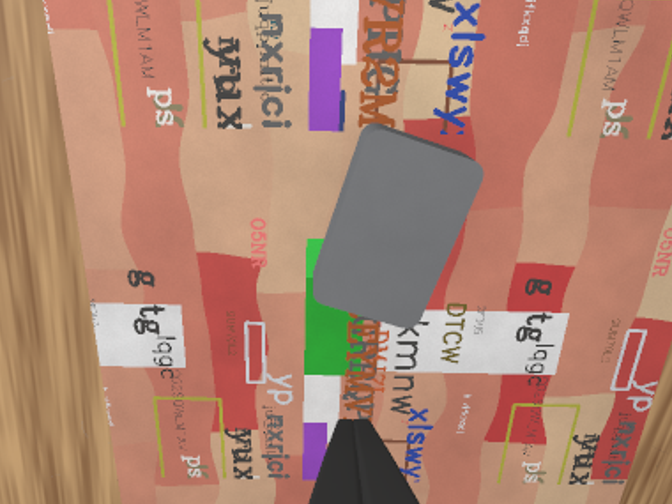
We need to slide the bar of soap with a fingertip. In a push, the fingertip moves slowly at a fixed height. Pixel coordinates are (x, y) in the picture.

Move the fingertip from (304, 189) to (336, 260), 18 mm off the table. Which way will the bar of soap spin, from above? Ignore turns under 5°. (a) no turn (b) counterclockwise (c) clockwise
b

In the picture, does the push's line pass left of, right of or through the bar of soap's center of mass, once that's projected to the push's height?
Left of it
